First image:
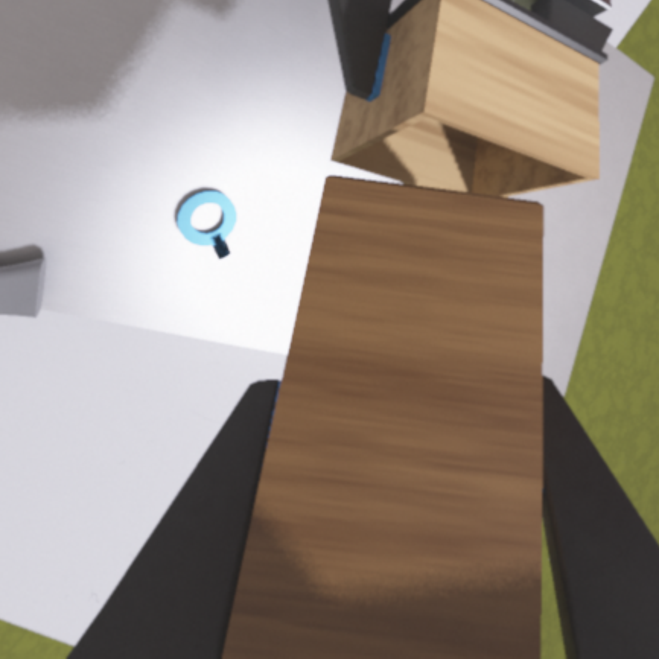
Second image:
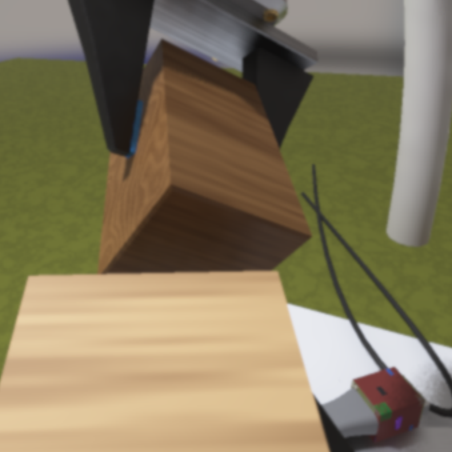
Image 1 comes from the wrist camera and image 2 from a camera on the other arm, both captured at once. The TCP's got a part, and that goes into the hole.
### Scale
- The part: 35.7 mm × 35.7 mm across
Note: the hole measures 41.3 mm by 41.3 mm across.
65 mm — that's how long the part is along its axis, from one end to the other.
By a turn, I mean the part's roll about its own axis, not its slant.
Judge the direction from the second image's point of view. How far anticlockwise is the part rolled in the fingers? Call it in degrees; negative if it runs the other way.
+2

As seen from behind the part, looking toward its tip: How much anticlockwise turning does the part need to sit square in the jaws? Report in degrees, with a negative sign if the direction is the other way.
+2
